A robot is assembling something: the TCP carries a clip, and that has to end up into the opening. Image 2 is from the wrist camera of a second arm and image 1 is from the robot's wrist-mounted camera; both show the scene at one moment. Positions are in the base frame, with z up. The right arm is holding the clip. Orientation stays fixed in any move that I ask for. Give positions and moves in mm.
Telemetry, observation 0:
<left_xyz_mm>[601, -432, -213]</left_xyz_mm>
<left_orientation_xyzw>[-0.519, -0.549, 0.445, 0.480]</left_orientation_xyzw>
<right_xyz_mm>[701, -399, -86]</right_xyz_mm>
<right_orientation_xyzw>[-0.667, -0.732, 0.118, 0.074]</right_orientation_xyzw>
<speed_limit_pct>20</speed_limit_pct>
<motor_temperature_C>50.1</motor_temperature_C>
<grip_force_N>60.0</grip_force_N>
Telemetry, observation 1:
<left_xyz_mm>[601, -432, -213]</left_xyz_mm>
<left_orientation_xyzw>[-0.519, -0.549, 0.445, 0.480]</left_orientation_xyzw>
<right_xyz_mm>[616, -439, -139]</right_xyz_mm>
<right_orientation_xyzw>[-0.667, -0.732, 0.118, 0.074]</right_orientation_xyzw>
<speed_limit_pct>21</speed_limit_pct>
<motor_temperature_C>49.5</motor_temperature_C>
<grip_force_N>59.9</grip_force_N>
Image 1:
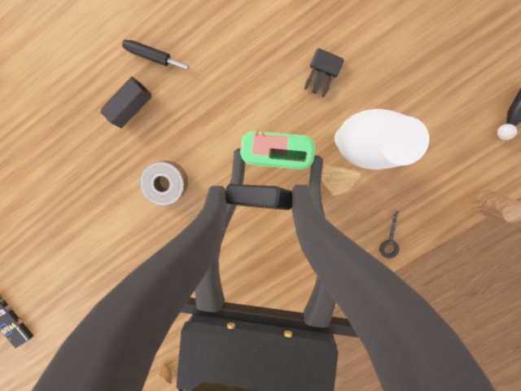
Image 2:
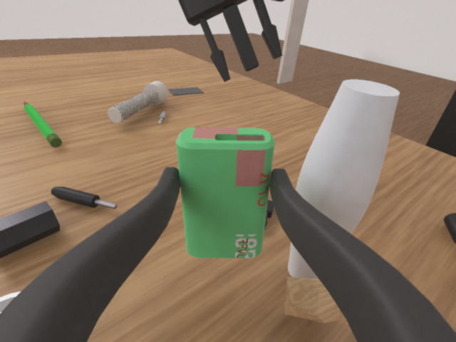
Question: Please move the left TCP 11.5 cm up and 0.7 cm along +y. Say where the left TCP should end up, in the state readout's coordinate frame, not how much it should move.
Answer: [601, -425, -98]
